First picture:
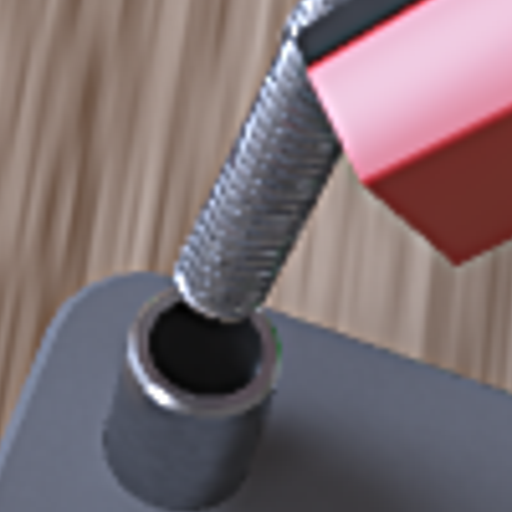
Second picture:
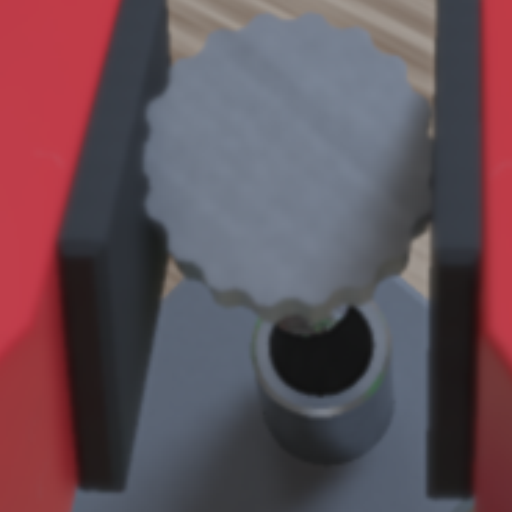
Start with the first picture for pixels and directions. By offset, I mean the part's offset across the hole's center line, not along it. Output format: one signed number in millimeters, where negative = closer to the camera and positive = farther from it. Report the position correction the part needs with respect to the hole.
1
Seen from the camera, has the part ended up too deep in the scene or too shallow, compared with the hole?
Too shallow
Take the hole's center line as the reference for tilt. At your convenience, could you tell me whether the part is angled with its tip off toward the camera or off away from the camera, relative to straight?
Toward
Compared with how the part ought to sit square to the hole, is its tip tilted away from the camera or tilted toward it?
Toward it
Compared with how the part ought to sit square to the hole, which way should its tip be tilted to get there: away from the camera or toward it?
Away from the camera
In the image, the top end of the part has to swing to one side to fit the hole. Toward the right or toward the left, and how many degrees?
Toward the left, 7°
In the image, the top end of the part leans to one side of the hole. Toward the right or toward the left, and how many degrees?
Toward the right, 7°
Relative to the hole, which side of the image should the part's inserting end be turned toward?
Right
